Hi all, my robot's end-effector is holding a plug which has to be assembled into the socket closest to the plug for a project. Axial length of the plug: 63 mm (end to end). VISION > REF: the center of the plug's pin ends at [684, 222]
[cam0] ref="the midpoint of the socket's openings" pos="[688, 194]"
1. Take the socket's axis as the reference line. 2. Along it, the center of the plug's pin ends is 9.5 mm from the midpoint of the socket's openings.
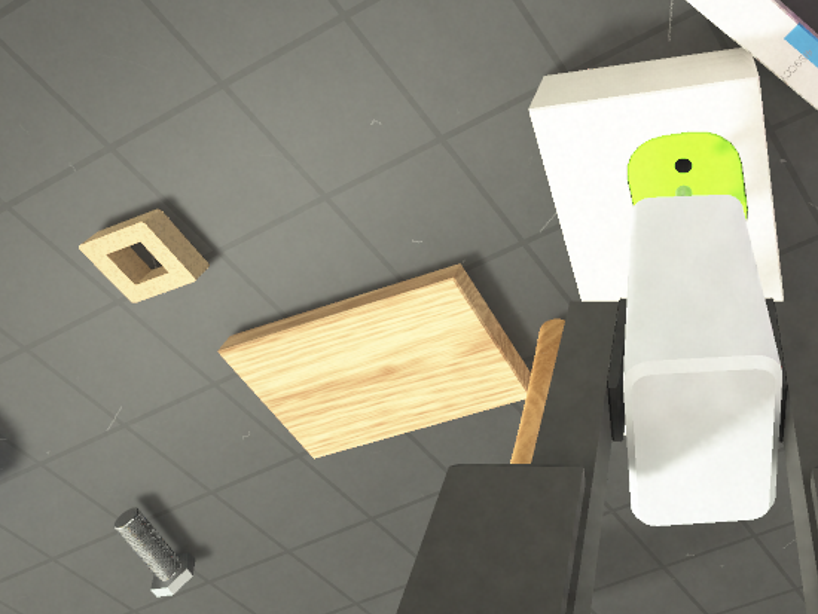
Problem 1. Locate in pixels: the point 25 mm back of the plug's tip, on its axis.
[690, 290]

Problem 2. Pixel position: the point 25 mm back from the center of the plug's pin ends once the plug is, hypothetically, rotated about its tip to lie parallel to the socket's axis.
[686, 292]

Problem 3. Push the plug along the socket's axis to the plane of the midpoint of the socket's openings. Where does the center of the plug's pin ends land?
[683, 200]

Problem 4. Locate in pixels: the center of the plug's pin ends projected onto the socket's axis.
[689, 216]

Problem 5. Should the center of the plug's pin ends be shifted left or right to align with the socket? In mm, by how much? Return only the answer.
1.4 mm right

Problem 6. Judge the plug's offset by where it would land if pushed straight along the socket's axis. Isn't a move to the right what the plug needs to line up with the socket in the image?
Yes

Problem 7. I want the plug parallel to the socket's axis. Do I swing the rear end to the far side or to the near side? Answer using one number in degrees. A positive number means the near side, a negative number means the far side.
-1

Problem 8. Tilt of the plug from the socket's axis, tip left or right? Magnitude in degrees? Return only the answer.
2 degrees left

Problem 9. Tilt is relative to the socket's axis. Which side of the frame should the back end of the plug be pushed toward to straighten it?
Left

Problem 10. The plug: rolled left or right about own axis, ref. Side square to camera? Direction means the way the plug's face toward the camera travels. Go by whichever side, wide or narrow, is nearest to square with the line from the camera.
Right

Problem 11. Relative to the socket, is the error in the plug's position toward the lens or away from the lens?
Away from the lens

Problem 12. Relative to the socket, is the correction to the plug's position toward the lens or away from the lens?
Toward the lens

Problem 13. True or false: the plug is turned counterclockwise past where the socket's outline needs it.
False

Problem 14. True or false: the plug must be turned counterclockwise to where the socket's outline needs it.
True
